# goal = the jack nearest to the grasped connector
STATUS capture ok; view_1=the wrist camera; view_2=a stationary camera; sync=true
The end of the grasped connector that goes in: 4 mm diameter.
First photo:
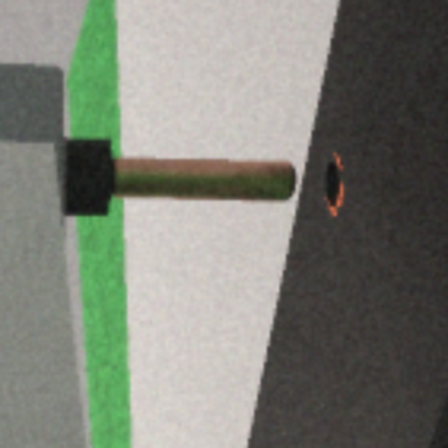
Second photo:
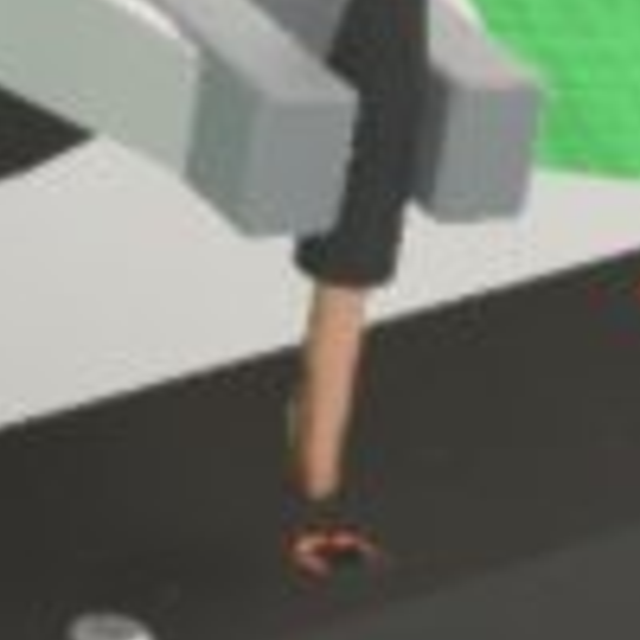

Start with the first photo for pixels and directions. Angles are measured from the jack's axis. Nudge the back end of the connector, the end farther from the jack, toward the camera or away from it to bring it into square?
Toward the camera

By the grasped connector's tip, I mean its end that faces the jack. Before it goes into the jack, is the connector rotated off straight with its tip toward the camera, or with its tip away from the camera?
It's rotated with its tip toward the camera.

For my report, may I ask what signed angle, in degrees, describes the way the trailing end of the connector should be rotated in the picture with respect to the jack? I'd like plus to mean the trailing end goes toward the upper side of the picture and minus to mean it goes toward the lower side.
-4°

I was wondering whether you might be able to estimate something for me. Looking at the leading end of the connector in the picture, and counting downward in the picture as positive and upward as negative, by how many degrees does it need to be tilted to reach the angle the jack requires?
-4°

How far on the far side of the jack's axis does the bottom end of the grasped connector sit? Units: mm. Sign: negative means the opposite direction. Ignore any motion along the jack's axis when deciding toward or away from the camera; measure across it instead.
-3.1

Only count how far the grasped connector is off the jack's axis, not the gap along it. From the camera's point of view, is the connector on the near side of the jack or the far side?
The near side.

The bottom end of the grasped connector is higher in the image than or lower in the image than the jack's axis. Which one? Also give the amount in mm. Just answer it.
higher, 0.4 mm
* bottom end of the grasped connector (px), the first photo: (293, 181)
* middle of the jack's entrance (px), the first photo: (332, 183)
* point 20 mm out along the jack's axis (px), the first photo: (133, 193)
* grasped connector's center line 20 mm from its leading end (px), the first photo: (88, 177)
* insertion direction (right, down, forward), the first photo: [1.00, -0.05, 0.01]
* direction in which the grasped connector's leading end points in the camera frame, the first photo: [1.00, 0.03, -0.04]
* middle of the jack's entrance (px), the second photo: (341, 554)
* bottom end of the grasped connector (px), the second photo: (306, 490)
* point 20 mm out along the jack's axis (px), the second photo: (370, 299)
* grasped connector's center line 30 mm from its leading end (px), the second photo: (369, 115)
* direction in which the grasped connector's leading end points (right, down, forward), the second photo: [-0.16, 0.92, 0.36]
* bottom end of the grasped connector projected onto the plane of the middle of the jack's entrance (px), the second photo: (299, 551)
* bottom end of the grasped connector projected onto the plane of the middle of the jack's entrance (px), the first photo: (342, 179)

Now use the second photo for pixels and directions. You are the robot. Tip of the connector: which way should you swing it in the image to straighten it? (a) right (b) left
a

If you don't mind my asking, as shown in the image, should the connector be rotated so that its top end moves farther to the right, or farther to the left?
Its top end should move 3° farther to the left.
